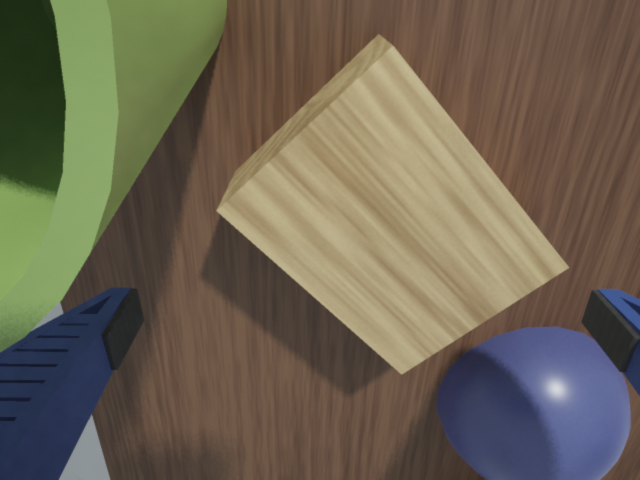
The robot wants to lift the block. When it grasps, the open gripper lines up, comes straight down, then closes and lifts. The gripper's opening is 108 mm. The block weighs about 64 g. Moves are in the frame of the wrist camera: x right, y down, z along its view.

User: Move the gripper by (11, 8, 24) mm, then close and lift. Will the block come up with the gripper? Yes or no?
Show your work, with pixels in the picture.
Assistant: Open fingertips: (208, 320) and (574, 321)
Their height above the table: 19 mm
Way in: clear.
The fingers overlap it by 8 mm from their tips.
They meet a corner or a slope.
That's too steep for friction to hold.
Answer: No

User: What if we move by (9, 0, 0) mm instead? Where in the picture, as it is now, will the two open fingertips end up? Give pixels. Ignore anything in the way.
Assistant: (177, 304) and (622, 305)
